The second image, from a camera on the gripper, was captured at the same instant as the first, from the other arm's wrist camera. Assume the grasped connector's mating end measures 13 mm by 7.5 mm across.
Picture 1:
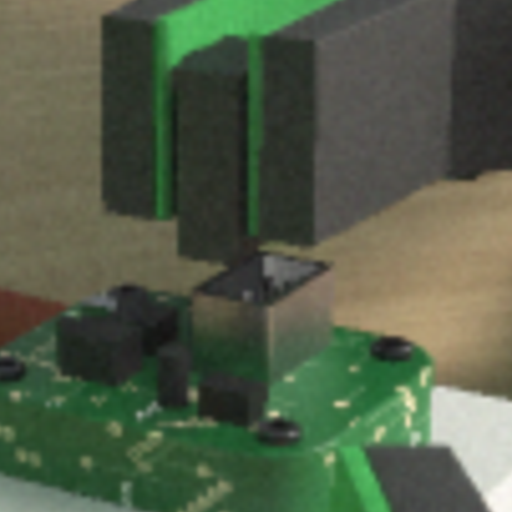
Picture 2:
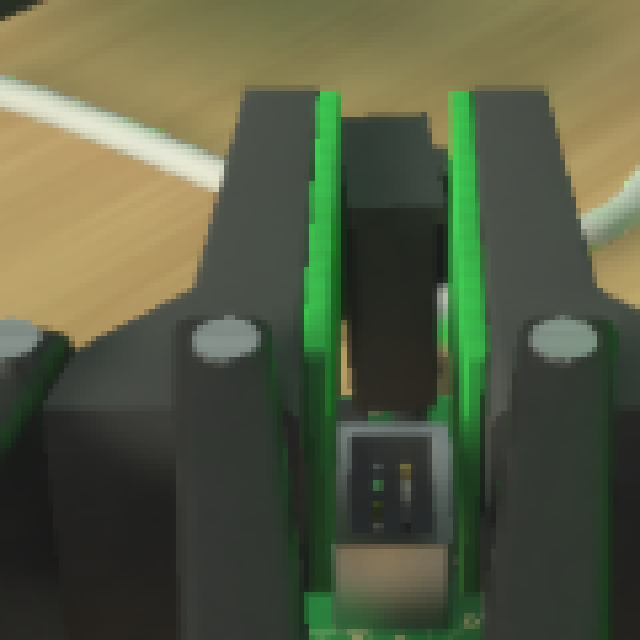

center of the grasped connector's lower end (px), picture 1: (230, 244)
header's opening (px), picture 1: (262, 277)
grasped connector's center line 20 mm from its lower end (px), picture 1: (231, 73)
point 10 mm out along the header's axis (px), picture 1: (263, 196)
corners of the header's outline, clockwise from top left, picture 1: (203, 290), (260, 255), (320, 265), (264, 302)
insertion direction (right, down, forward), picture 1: [0.07, 0.92, 0.38]
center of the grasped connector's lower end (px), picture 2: (389, 367)
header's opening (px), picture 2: (391, 482)
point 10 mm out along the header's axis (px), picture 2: (391, 392)
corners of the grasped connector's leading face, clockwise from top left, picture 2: (342, 326), (423, 321), (439, 410), (353, 416)
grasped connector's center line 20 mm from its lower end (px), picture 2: (389, 179)
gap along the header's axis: 7 mm
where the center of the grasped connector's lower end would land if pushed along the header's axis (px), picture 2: (389, 425)
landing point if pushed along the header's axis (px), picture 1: (230, 299)
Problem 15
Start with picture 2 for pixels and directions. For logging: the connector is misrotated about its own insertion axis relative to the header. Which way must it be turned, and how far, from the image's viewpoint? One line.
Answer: clockwise 5 degrees
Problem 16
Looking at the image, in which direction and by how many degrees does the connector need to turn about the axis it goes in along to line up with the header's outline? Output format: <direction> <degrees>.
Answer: clockwise 5
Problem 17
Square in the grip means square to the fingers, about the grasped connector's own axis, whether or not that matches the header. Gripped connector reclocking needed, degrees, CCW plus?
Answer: -5°
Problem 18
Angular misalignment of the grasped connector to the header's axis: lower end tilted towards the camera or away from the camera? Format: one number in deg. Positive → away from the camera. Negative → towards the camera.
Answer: 0
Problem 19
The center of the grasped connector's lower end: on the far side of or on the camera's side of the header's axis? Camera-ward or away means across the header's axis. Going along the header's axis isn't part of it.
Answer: far side
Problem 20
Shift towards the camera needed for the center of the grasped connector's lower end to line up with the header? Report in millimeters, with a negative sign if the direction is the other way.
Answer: 8
